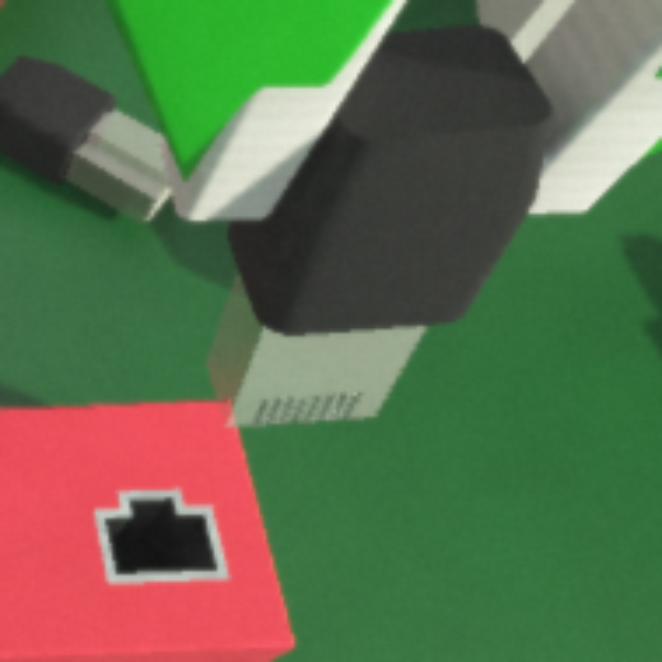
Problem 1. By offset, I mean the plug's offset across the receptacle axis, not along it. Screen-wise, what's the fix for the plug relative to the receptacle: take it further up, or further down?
Take it further up on the screen.

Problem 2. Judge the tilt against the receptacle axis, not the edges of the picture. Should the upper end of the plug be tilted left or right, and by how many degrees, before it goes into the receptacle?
Right, 7 degrees

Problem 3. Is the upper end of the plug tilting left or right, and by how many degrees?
Left, 7 degrees

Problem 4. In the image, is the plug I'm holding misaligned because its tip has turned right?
Yes

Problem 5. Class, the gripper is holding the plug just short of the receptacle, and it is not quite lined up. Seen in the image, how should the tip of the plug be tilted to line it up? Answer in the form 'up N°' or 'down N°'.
up 9°

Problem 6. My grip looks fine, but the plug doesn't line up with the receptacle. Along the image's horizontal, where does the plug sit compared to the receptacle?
To the left of it.
